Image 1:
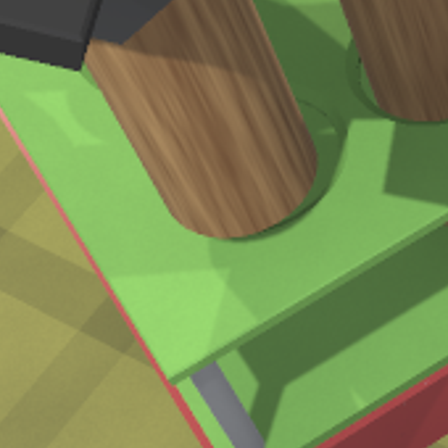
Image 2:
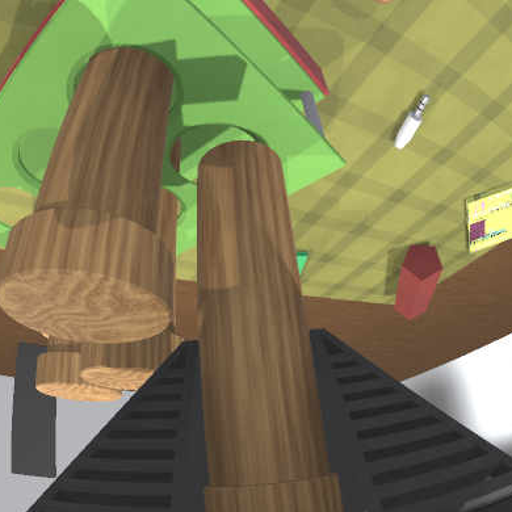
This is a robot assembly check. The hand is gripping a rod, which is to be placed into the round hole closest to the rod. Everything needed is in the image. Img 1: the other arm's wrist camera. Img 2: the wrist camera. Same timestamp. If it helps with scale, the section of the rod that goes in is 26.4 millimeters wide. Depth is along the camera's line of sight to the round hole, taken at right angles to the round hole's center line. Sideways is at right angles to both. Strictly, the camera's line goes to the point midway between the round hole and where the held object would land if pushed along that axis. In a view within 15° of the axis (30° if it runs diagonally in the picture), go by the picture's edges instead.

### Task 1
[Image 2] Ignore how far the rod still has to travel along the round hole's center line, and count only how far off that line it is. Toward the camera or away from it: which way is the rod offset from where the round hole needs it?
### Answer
Toward
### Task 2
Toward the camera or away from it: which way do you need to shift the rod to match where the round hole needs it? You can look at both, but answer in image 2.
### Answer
Away
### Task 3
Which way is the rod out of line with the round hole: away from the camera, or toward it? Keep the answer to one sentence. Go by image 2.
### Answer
It is out of line toward the camera.
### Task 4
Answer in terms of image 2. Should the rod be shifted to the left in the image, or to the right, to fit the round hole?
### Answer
It should be shifted to the left.
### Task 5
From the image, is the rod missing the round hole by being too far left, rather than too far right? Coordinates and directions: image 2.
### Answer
No
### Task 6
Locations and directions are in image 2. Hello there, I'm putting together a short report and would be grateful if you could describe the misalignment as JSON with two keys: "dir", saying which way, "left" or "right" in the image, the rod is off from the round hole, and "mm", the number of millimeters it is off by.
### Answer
{"dir": "right", "mm": 7.8}
